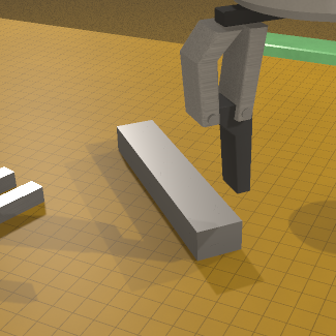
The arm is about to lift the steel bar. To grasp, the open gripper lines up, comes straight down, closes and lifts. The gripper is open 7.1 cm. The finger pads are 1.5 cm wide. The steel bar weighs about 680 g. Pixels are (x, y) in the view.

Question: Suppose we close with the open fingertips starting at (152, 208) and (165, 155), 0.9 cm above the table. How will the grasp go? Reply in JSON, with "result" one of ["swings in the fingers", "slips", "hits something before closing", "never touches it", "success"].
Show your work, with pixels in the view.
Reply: Way in: a finger hits the steel bar at (155, 141).
Answer: {"result": "hits something before closing"}
